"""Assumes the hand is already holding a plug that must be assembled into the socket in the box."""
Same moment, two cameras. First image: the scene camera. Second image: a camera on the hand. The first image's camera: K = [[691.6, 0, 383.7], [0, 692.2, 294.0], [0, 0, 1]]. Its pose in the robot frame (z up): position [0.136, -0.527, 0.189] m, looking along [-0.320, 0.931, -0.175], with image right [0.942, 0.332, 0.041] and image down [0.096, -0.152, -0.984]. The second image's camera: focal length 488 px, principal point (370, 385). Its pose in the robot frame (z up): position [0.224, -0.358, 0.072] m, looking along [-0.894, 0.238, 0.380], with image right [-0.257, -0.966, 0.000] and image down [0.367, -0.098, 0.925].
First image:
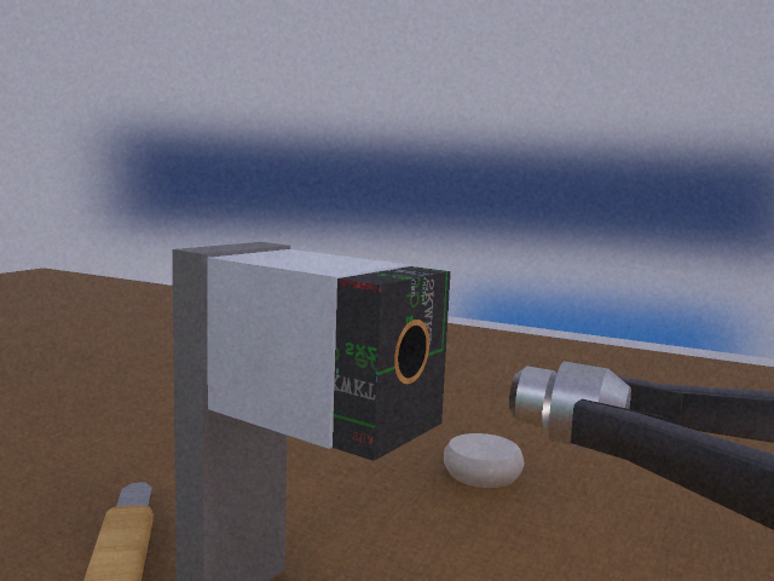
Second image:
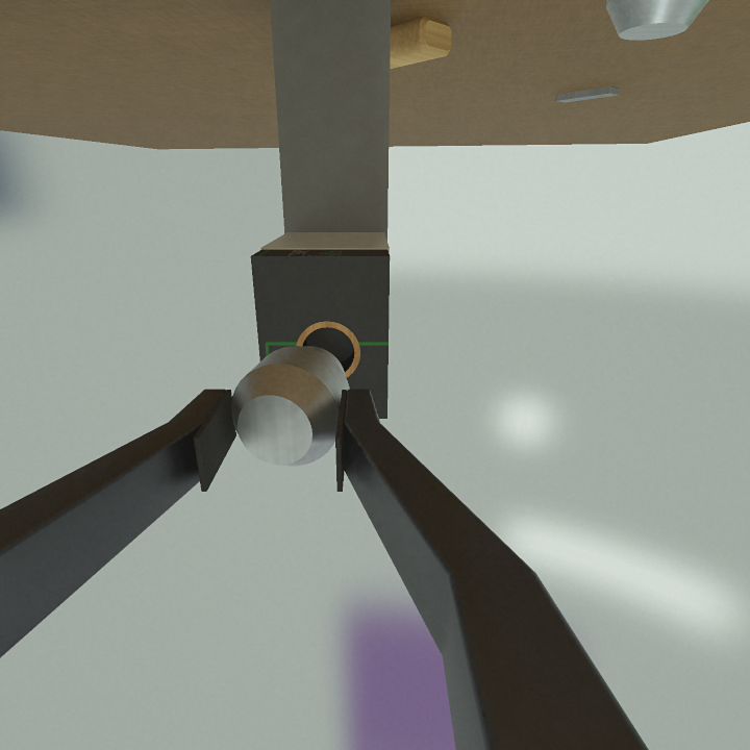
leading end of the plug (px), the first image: (514, 392)
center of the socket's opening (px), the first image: (412, 351)
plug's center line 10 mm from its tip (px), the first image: (545, 398)
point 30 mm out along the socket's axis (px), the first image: (490, 368)
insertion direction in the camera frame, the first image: [-0.83, -0.13, 0.55]
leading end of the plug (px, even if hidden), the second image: (315, 375)
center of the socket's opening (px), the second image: (328, 352)
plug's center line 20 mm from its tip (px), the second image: (294, 404)
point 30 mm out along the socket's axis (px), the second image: (320, 385)
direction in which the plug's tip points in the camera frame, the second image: [0.14, -0.36, 0.92]
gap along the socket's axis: 39 mm
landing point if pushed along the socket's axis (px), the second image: (326, 335)
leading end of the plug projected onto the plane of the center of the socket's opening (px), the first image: (412, 369)

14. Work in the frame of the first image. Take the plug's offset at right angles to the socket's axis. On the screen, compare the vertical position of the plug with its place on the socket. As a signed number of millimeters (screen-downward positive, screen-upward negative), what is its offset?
+6 mm

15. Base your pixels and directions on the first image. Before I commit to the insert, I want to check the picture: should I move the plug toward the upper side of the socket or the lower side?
Move it toward the upper side in the picture.

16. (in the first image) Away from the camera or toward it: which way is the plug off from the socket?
away

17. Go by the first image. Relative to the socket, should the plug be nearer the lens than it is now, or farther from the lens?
Nearer

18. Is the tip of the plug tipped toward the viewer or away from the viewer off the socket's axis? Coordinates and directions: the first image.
toward

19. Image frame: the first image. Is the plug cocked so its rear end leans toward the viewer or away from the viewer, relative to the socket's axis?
away

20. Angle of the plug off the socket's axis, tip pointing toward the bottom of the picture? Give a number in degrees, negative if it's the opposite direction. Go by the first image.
+2
